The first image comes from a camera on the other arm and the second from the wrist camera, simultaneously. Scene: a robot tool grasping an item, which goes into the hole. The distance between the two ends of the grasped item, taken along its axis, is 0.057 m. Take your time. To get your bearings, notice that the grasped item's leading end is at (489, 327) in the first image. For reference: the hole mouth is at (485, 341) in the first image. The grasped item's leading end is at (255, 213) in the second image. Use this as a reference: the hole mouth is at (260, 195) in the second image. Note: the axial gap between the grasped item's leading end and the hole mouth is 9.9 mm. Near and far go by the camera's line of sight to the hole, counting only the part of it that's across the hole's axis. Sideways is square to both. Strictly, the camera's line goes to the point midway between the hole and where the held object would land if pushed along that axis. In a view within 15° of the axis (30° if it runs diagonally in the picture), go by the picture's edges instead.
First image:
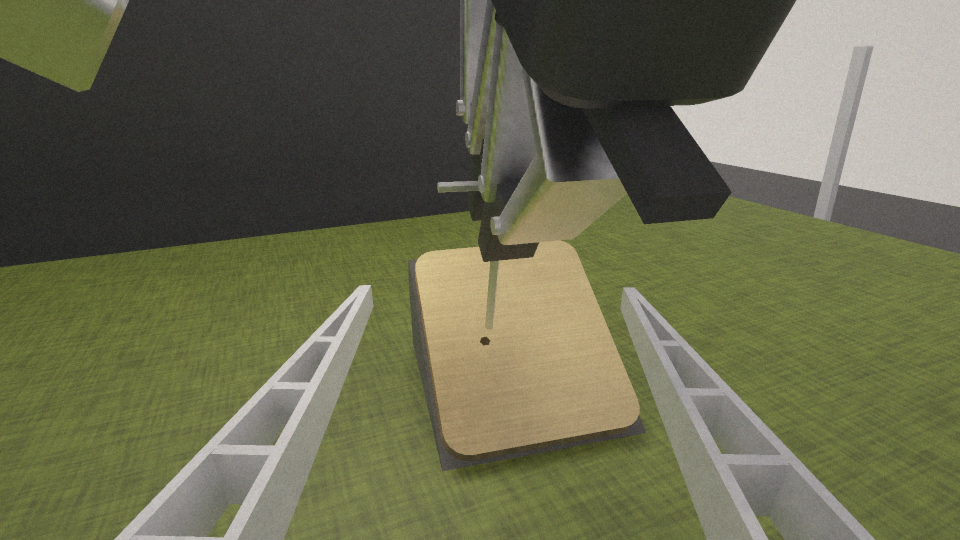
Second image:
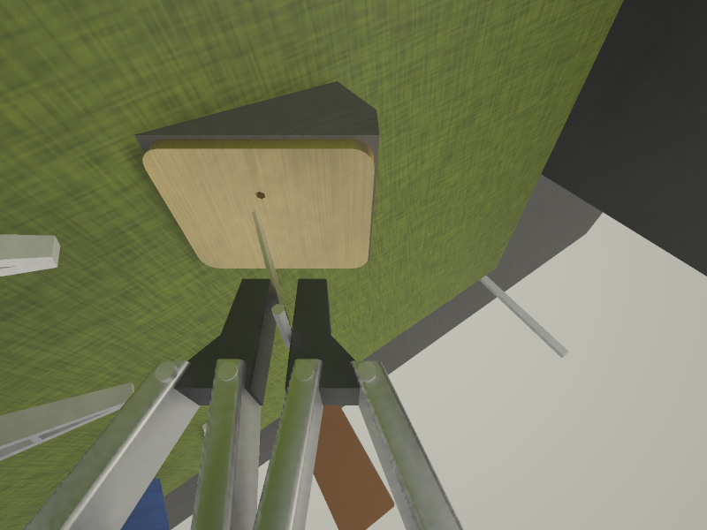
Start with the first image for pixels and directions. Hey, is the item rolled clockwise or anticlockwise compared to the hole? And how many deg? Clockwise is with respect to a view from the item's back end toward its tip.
Unclear from this view: probably between 19 degrees clockwise and 10 degrees anticlockwise. I'd look again from closer, or from another side.
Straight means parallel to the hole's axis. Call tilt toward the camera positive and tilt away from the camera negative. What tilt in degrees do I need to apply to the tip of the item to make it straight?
-19°
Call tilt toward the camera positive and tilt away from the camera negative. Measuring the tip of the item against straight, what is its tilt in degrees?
+19°
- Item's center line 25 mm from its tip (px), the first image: (494, 268)
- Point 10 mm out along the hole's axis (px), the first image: (488, 327)
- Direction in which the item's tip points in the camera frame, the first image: [-0.06, 0.84, 0.53]
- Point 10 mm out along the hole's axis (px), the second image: (255, 212)
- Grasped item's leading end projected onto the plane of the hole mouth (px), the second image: (260, 196)
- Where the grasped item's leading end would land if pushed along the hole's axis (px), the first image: (485, 340)
